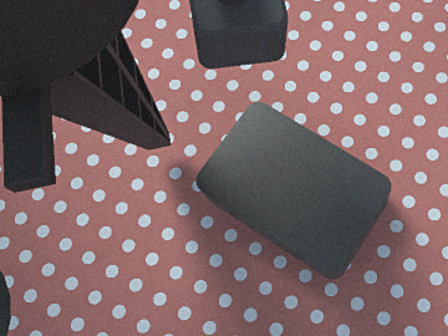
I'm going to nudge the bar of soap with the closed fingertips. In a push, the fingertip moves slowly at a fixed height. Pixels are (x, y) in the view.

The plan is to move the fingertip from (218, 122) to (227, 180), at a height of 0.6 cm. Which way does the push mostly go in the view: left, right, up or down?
down

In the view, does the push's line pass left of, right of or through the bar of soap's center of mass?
Left of it

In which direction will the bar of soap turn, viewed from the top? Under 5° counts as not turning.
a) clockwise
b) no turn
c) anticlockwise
c
